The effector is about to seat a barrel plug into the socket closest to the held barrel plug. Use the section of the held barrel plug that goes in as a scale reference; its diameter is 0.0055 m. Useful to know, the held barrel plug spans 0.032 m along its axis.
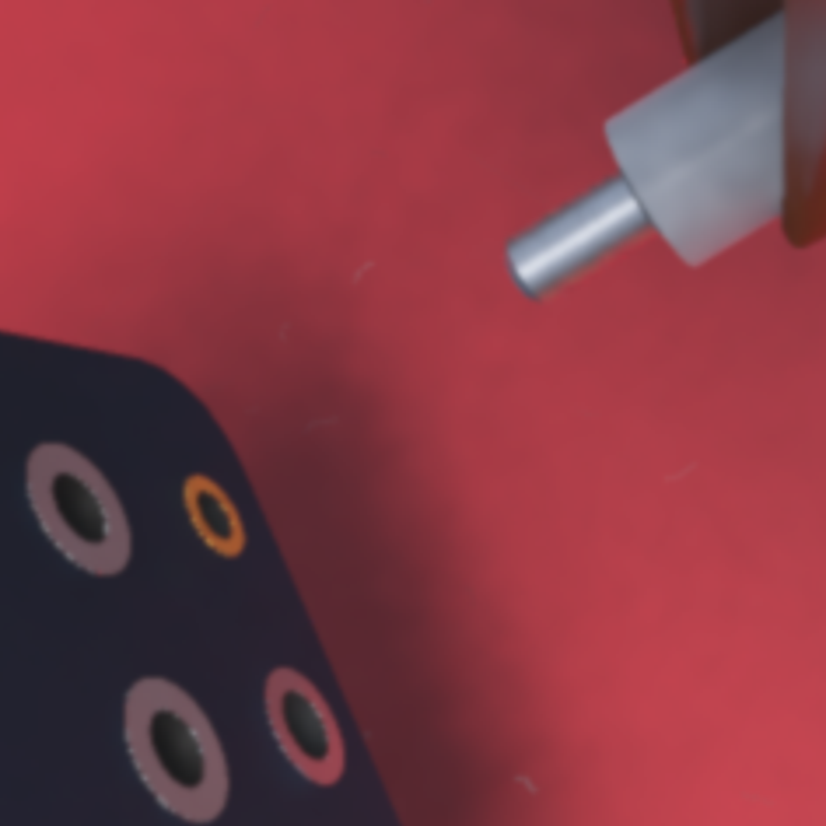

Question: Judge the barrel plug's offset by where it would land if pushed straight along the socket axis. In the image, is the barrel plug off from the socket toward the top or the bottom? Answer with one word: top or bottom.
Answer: bottom

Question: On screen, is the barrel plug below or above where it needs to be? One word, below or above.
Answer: below

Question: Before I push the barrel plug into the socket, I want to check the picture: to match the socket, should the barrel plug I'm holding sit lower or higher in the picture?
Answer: higher

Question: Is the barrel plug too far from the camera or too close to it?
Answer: Too close to the camera, by 1.5 mm.

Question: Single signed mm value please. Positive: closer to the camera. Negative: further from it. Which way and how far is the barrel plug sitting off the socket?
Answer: 1.5
